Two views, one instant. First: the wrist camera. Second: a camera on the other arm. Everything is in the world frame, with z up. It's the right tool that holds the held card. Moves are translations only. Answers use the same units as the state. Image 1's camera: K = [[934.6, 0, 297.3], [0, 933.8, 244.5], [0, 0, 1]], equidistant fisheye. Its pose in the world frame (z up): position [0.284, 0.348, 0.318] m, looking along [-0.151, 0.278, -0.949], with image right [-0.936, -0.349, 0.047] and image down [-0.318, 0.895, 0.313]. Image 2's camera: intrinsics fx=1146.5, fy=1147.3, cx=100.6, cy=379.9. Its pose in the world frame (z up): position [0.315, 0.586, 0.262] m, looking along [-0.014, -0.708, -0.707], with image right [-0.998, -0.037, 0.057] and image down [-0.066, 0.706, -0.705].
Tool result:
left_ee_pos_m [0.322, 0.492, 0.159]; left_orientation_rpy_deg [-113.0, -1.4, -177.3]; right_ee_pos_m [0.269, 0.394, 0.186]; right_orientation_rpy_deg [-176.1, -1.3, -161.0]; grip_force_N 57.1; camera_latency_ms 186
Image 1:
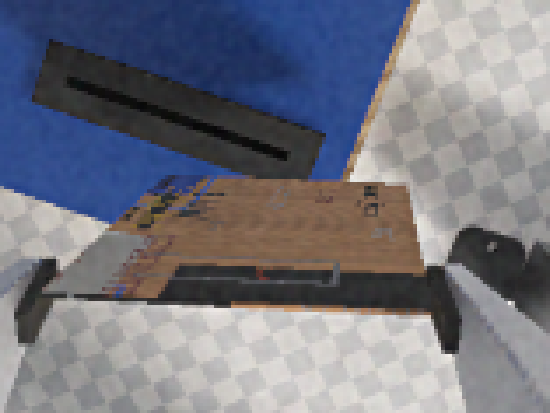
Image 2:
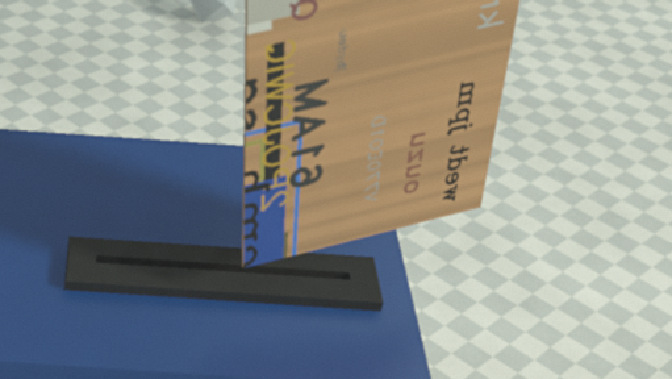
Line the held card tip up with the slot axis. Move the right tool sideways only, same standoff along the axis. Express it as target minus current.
[0.028, -0.003, 0.000]

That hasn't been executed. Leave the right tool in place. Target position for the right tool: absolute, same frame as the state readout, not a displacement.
[0.269, 0.394, 0.186]
